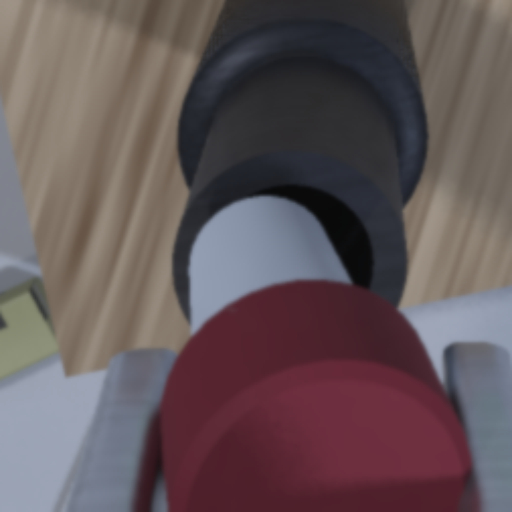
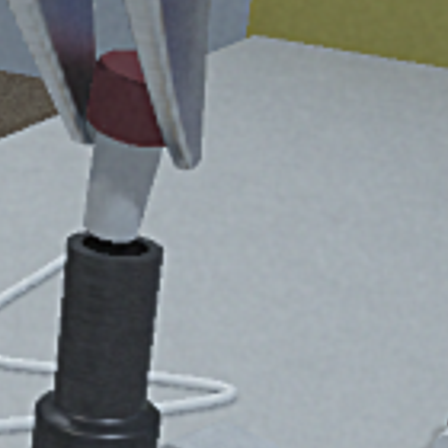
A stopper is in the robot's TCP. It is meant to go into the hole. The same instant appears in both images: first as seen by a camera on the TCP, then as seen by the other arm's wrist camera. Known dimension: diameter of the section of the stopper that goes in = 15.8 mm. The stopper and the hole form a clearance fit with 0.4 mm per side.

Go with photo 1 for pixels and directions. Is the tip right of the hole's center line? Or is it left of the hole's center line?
Left
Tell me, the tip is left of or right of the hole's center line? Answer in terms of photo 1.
Left
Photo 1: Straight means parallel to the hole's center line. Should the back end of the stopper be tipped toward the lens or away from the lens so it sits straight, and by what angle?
Toward the lens, 4°
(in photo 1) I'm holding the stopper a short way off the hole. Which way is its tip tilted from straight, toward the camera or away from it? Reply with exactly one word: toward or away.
toward
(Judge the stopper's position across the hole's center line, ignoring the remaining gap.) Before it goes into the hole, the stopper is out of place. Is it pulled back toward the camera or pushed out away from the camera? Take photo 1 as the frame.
Pulled back
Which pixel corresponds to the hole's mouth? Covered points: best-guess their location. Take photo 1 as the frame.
(290, 264)
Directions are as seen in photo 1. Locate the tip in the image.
(260, 262)
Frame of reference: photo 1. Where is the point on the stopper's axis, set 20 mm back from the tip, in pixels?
(288, 365)
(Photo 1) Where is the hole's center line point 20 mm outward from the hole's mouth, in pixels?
(281, 350)
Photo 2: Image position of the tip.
(110, 227)
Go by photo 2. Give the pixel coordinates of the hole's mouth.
(115, 245)
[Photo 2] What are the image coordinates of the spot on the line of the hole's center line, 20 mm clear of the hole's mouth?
(123, 163)
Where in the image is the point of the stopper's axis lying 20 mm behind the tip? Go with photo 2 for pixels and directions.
(127, 151)
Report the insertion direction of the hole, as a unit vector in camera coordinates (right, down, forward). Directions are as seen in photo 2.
[-0.12, 0.90, 0.41]
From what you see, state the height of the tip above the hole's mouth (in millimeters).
3
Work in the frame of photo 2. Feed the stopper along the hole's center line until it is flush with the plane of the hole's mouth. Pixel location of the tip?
(109, 241)
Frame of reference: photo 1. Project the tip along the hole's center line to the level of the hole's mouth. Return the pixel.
(262, 249)
